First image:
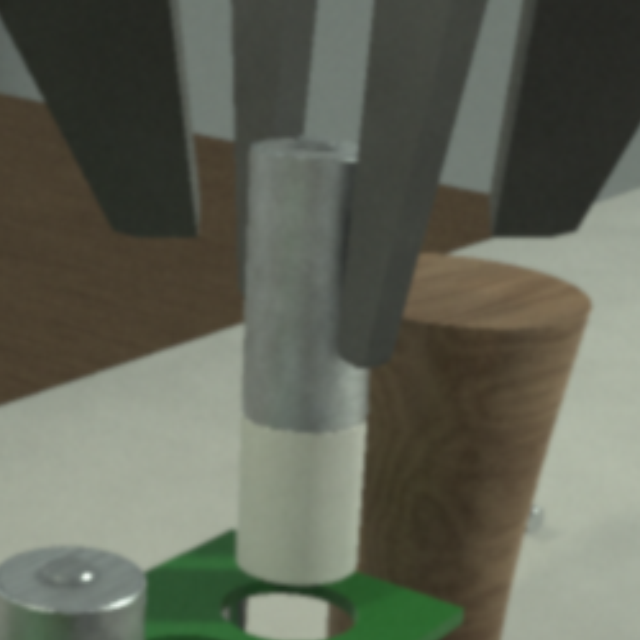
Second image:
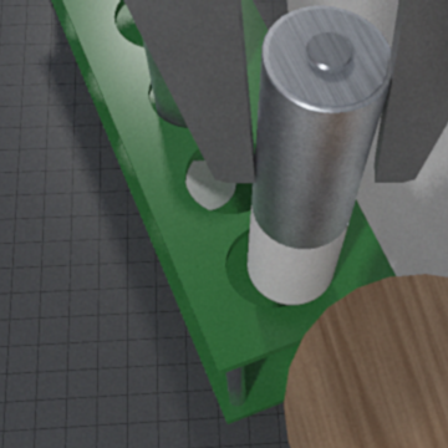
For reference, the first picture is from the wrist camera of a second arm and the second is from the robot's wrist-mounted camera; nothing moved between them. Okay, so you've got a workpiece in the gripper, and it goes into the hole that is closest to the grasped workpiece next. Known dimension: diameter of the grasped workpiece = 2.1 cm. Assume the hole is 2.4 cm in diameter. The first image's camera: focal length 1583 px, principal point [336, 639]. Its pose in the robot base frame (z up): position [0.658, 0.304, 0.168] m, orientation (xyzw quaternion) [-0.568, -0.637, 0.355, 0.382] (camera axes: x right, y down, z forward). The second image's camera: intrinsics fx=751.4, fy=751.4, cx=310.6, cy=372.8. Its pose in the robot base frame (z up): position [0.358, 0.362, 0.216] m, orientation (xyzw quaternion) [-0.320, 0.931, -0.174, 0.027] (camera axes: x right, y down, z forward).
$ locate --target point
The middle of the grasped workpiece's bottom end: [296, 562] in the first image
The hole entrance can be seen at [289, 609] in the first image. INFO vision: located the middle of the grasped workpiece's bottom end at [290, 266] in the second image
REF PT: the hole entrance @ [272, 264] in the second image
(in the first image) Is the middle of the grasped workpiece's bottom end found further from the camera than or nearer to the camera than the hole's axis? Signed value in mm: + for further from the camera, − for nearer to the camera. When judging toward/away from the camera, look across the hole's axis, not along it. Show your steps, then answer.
The first image: lower end at [296, 562], hole at [289, 609]
The second image: lower end at [290, 266], hole at [272, 264]
Let g be the gap along the axis, d the offset away from the first image's camera, and s the offset to the right in the first image
s ≈ 0.5 mm
In the first image it looks 8.2 mm out along the axis: 0.9 g + 0.44 d = 8.2
In the second image it looks 4.4 mm across the axis (right is positive): 0.83 d - 0.55 s = 4.4
Solving: g = 6.4 mm, d = 5.6 mm
So: 5.6
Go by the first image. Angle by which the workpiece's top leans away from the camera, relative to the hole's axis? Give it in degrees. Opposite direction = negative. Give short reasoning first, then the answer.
Lower end at [296, 562]
50 mm back along its center line: [311, 275]
If it were straight, that would be at [318, 279]
The difference has a component of 3.3 px further from the camera
At about 1.59 px/mm, that's 3.3 / 1.59 = 2.1 mm
Its top leans asin(2.1 / 50) = 2° that way, so its lower end points nearer to the camera
So: 2
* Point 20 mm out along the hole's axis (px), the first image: [297, 502]
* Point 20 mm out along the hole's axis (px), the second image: [274, 223]
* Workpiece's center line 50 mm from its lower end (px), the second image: [314, 136]
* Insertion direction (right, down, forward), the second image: [-0.06, 0.34, 0.94]
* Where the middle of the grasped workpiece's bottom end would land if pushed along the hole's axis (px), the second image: [289, 278]
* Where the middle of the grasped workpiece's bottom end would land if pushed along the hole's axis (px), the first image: [293, 595]
